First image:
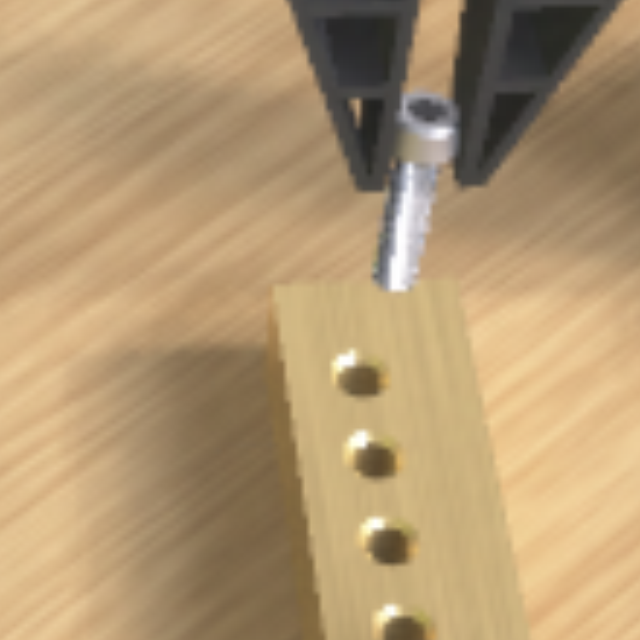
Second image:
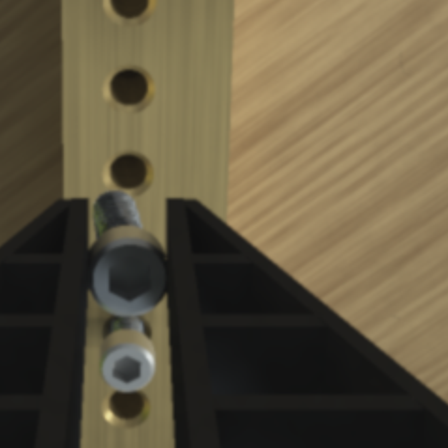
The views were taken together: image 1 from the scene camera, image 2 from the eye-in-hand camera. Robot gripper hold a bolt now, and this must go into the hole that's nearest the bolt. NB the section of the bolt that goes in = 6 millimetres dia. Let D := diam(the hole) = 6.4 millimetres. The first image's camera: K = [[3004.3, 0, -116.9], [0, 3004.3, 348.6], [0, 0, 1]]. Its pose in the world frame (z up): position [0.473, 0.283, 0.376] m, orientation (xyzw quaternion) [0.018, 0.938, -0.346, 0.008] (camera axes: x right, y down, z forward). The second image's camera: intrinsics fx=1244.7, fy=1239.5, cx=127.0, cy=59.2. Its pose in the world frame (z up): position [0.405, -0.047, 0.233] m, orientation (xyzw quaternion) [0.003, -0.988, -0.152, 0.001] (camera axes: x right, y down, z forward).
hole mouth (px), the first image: (374, 456)
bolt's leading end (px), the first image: (393, 279)
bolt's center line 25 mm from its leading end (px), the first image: (423, 126)
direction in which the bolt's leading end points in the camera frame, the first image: [-0.04, 0.75, 0.66]
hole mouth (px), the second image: (128, 89)
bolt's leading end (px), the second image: (114, 210)
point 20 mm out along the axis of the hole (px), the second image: (128, 132)
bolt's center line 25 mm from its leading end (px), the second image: (127, 271)
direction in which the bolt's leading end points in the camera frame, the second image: [-0.07, -0.16, 0.98]
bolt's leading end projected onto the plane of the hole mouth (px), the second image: (116, 106)
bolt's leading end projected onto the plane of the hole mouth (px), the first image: (363, 473)
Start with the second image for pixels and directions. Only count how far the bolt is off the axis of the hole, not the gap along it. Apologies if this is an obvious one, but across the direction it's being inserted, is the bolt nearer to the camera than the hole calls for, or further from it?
further
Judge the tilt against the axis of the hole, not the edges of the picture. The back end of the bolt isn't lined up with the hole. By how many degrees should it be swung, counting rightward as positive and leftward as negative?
-4°
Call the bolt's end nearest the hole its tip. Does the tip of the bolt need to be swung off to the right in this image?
Yes.
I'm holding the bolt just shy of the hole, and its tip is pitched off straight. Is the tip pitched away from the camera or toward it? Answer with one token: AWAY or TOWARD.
AWAY
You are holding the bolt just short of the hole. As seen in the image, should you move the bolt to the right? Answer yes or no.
Yes
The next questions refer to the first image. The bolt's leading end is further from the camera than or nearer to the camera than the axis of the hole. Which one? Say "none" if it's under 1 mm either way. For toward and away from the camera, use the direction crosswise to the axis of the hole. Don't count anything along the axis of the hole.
nearer
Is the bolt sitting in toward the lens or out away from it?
in
